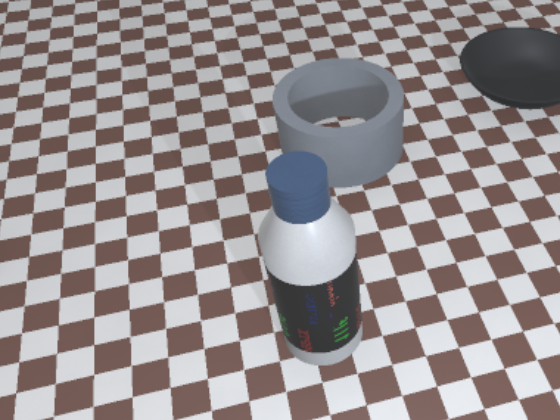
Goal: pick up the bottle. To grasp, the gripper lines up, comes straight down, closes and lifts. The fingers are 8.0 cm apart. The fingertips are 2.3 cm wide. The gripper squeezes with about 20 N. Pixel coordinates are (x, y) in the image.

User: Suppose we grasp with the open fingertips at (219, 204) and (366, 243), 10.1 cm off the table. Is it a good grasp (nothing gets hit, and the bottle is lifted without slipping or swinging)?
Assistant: Yes
